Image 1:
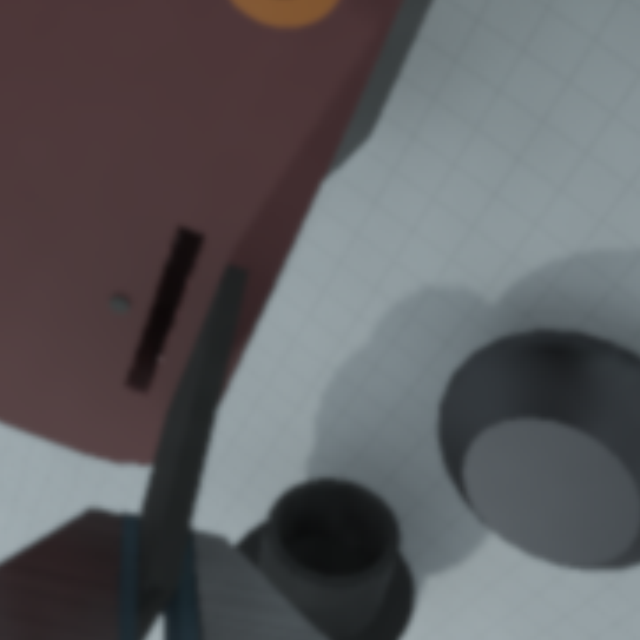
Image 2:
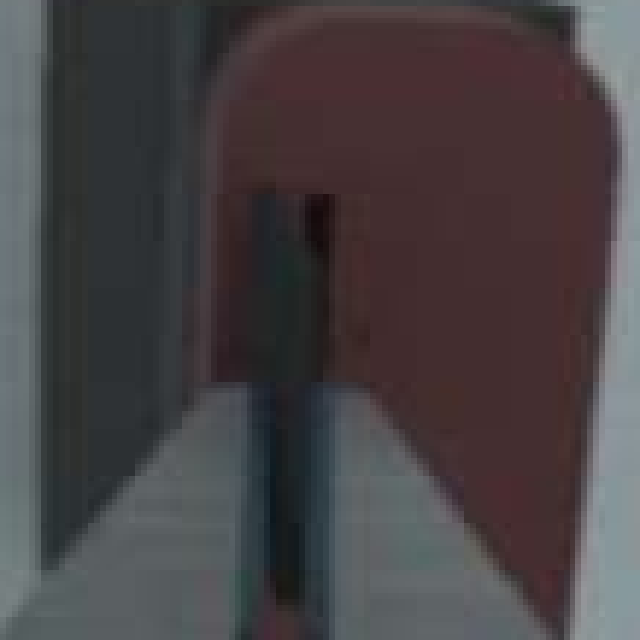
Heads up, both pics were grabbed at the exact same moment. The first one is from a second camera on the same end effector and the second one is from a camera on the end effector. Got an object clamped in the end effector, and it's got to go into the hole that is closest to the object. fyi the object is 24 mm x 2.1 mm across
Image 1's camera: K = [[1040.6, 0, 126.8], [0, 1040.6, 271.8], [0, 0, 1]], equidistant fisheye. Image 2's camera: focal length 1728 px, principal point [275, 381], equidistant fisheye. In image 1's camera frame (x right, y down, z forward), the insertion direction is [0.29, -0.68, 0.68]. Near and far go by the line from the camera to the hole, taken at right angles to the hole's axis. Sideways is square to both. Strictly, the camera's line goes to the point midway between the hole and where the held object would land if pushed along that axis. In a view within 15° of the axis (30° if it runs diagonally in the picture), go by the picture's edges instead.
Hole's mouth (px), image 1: [161, 318]
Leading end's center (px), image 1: [204, 346]
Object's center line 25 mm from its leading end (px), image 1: [147, 572]
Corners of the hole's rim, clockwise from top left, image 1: [178, 226], [205, 236], [147, 394], [125, 386]
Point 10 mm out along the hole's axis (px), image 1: [132, 397]
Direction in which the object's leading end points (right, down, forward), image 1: [0.23, -0.70, 0.68]
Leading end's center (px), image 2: [259, 319]
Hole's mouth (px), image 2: [312, 332]
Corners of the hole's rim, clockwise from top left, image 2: [306, 194], [334, 195], [318, 464], [291, 465]
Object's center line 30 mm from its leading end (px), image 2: [294, 435]
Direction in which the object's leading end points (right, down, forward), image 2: [-0.09, -0.30, 0.95]
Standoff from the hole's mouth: 0.5 mm
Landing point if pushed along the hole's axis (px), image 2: [258, 318]
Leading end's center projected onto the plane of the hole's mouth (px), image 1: [205, 343]
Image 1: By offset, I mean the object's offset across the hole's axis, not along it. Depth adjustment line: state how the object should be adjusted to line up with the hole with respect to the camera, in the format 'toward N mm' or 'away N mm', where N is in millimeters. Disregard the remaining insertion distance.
toward 1.4 mm
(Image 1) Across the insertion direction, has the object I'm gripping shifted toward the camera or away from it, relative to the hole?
It has shifted away from the camera.
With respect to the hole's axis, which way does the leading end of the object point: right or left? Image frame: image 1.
Left
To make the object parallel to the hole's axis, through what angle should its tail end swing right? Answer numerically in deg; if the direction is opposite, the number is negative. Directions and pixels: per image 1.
-3.3
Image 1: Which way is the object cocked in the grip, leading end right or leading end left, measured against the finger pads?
Right
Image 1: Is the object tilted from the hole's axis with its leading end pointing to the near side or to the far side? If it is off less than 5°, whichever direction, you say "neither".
neither
